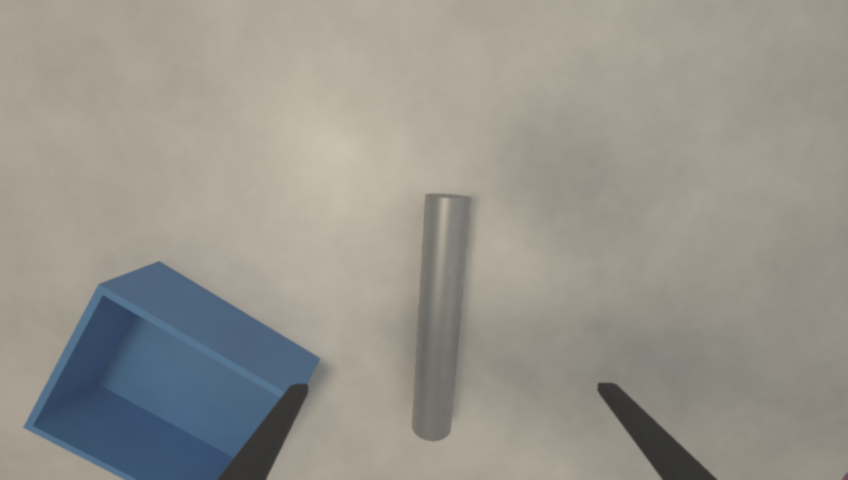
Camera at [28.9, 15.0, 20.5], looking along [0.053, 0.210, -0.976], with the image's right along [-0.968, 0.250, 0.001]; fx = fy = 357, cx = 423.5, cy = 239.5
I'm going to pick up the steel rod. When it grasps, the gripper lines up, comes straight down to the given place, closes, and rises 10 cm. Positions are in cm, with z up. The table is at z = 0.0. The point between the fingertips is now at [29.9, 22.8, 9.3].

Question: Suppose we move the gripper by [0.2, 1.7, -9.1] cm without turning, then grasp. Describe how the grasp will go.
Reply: It's held firmly, and lifts cleanly.

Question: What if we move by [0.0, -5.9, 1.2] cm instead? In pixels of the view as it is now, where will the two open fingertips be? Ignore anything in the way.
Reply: [229, 236] and [586, 235]

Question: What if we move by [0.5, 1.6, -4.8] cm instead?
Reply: [339, 358] and [545, 357]

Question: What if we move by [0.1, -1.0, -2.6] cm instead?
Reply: [316, 328] and [561, 327]

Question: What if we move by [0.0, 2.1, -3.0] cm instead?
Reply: [344, 387] and [572, 386]
